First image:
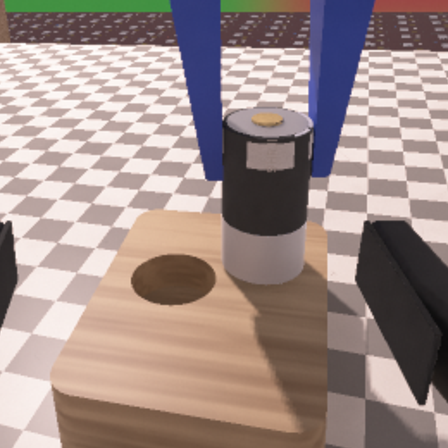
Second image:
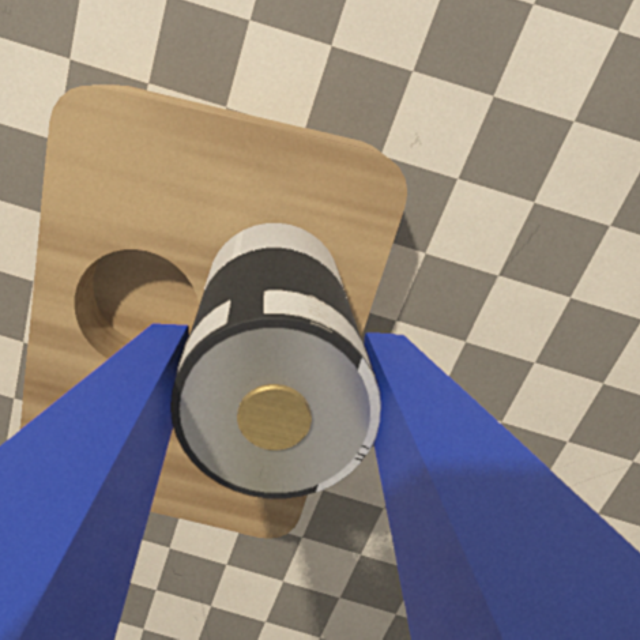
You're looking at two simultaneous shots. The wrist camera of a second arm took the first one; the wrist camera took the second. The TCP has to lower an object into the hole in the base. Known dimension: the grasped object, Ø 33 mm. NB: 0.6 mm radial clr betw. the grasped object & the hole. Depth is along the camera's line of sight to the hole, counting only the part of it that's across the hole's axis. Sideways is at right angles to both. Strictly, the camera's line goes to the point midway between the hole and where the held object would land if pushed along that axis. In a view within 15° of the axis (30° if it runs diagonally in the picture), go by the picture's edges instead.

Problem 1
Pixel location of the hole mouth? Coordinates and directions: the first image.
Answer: (173, 278)
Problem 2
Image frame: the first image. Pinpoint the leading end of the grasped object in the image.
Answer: (262, 260)
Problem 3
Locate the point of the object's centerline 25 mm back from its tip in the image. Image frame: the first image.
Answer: (264, 206)
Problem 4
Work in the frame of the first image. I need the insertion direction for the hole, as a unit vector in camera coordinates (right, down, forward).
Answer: [0.06, 0.92, 0.38]
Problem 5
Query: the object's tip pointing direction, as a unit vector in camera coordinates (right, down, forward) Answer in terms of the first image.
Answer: [0.04, 0.92, 0.39]
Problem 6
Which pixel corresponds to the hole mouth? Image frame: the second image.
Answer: (136, 311)
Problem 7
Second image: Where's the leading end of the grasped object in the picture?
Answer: (273, 286)
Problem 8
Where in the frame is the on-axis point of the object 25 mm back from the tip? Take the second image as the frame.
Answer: (273, 325)
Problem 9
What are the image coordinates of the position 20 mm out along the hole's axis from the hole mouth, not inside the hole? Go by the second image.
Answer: (116, 342)
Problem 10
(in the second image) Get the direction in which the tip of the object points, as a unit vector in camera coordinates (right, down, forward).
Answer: [0.07, -0.37, 0.93]
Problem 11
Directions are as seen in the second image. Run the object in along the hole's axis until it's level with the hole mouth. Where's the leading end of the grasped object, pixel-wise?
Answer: (273, 285)
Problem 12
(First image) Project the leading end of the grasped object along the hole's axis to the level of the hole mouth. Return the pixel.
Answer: (262, 263)
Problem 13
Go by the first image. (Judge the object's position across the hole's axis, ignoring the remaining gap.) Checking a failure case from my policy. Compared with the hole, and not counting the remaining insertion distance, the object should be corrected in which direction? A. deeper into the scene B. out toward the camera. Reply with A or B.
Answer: B
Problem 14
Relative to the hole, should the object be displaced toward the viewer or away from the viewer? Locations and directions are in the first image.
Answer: Toward the viewer
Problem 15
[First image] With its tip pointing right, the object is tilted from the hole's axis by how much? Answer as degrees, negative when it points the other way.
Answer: -1.3
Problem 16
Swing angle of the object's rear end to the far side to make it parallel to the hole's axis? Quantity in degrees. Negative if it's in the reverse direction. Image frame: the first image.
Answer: 0.4
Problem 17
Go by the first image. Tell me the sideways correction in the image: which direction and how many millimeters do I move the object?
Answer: Left, 36 mm
